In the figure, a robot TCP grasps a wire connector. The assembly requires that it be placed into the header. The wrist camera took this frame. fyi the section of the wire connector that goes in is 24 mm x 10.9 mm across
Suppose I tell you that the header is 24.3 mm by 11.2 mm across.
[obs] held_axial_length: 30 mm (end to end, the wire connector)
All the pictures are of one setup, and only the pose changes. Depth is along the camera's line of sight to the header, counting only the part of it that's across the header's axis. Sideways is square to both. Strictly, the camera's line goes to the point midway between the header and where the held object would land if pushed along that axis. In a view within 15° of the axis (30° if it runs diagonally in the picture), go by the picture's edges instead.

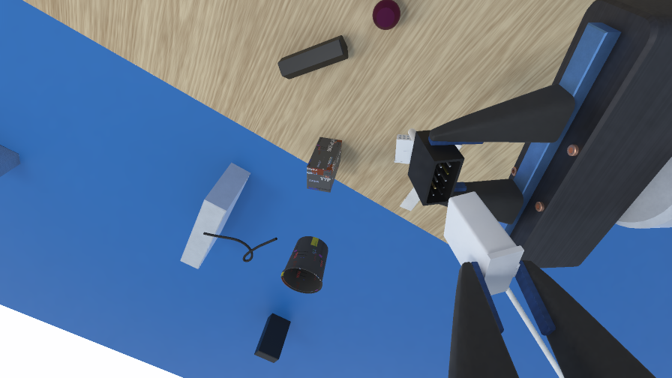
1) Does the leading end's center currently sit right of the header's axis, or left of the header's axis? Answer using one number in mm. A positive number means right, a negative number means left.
-1.0
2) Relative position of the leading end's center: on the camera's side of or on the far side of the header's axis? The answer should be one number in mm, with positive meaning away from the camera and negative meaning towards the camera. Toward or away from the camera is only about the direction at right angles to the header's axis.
-2.4
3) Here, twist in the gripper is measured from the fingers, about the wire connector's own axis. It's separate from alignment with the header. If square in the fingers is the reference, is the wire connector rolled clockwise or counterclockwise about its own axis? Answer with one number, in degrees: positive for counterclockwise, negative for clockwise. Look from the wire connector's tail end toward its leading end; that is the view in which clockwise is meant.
8
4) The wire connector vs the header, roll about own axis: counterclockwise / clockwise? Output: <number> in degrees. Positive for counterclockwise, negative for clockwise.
8
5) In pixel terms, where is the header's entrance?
(442,183)

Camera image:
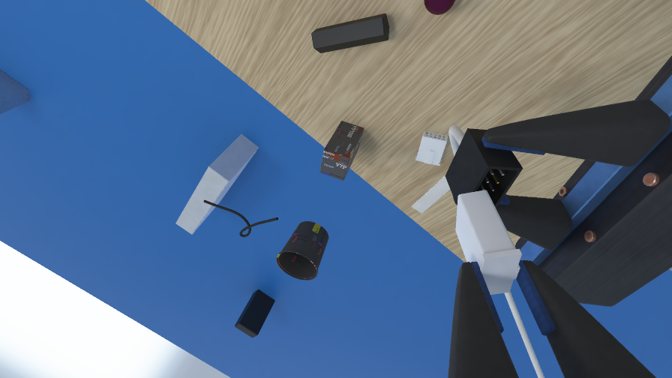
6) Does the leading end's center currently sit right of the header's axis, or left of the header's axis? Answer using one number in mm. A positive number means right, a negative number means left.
-9.6
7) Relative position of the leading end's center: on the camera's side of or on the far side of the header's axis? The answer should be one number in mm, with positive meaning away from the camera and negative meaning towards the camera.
3.5
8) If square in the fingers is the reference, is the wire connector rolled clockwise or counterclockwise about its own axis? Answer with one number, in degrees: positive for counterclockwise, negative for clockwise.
13
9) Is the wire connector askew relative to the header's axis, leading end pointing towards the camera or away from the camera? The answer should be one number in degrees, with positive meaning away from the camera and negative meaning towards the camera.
0
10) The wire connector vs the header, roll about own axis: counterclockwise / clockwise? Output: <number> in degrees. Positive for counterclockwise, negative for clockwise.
19
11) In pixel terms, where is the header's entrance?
(489,192)

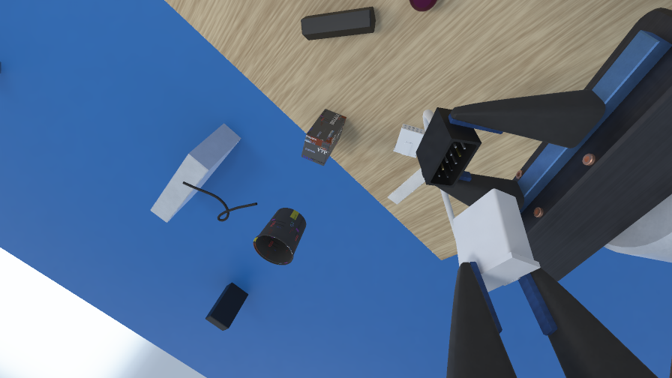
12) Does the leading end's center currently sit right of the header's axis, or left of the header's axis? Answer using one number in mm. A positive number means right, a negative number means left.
3.8
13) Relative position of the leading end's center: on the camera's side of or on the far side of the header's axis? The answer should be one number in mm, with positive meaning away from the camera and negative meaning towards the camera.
6.3
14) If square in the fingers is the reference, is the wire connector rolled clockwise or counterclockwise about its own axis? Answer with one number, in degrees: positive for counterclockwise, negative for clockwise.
-22
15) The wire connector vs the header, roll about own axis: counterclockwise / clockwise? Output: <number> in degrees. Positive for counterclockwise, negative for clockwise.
-12
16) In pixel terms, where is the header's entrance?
(452,165)

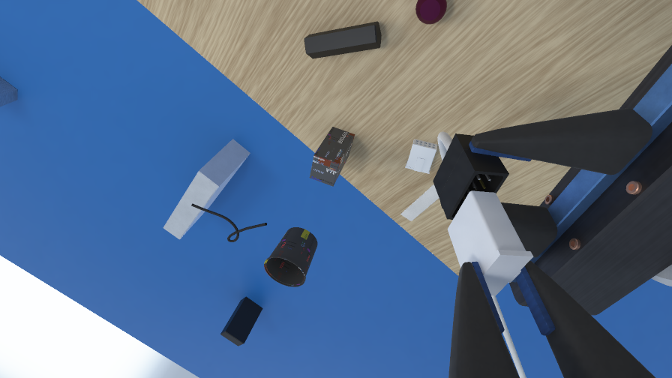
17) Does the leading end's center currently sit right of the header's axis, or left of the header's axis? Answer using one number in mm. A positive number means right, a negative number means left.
-4.3
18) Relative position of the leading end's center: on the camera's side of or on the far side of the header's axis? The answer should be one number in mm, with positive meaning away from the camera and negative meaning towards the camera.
5.3
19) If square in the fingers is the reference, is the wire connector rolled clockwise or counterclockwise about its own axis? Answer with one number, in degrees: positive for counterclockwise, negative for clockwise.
-8
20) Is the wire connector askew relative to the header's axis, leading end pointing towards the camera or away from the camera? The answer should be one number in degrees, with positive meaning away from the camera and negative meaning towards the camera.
-1
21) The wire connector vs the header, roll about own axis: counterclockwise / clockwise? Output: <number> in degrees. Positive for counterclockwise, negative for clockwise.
1
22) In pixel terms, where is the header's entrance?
(476,198)

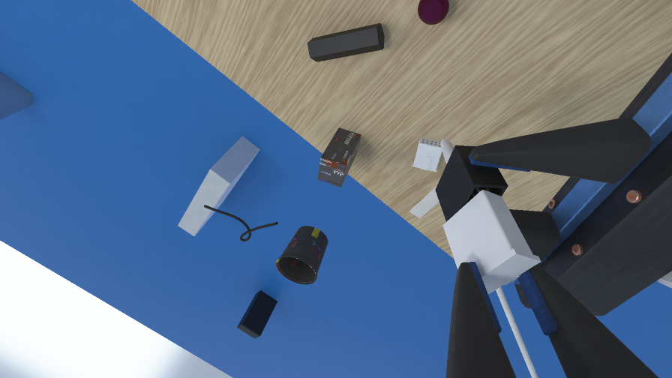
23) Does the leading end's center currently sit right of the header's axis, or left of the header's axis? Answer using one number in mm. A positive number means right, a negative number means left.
-2.3
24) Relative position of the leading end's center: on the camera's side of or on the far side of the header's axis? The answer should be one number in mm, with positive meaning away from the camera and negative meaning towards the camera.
0.3
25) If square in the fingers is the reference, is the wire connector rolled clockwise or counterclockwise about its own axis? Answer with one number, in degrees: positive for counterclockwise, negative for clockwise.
-26
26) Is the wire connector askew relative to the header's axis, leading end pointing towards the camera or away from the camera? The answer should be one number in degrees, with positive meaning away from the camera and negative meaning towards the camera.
0
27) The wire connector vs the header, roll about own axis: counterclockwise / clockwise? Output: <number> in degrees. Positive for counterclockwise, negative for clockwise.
-20
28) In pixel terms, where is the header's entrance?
(476,209)

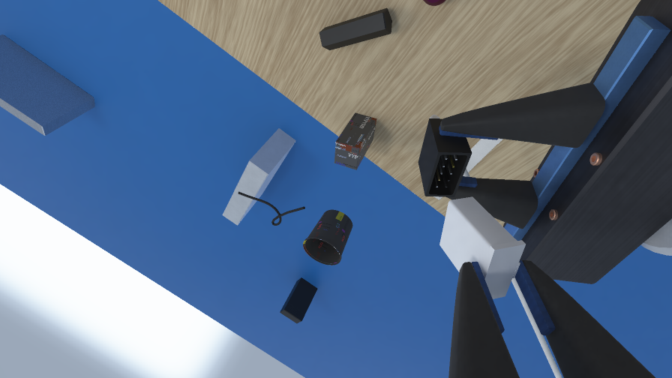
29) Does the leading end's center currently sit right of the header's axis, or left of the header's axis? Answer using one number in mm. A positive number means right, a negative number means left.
-1.5
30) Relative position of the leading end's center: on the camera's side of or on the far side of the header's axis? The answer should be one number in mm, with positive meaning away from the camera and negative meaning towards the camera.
7.1
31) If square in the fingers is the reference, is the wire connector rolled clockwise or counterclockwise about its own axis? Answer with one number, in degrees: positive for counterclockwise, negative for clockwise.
1
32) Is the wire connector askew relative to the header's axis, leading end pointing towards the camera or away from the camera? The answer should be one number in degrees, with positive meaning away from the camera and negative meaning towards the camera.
7
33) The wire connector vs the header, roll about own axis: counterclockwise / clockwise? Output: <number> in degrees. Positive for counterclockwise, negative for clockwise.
0
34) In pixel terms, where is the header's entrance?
(447,176)

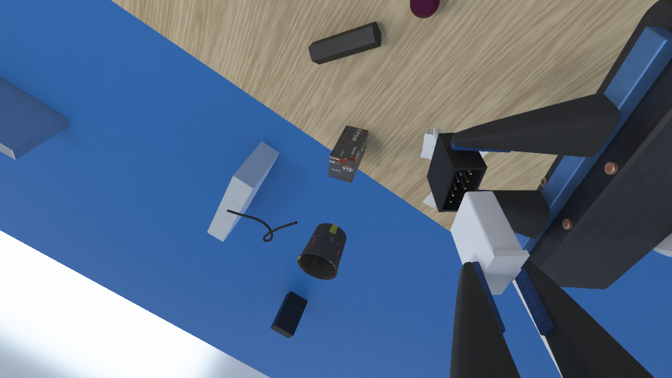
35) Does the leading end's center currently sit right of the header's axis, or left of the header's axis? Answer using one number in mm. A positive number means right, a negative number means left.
0.0
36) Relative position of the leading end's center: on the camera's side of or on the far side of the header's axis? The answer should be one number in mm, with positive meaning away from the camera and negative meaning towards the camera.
0.0
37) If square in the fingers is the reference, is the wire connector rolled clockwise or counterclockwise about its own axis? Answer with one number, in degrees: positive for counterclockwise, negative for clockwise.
0
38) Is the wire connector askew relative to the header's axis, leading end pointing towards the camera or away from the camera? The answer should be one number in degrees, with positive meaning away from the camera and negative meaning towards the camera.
0
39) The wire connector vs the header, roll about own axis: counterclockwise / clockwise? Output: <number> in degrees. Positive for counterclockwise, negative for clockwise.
0
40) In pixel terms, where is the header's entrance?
(461,191)

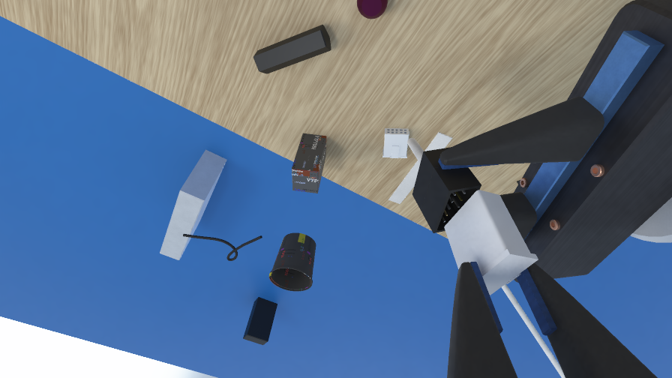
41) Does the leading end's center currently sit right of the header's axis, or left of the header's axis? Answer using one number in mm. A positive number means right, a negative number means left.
4.6
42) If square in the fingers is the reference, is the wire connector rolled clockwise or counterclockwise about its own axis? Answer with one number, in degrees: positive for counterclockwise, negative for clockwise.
-19
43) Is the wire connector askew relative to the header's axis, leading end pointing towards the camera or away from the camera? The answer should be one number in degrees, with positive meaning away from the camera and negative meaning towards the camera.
8
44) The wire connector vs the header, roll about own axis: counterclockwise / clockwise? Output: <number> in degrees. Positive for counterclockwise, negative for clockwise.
-19
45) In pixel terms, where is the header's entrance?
(456,210)
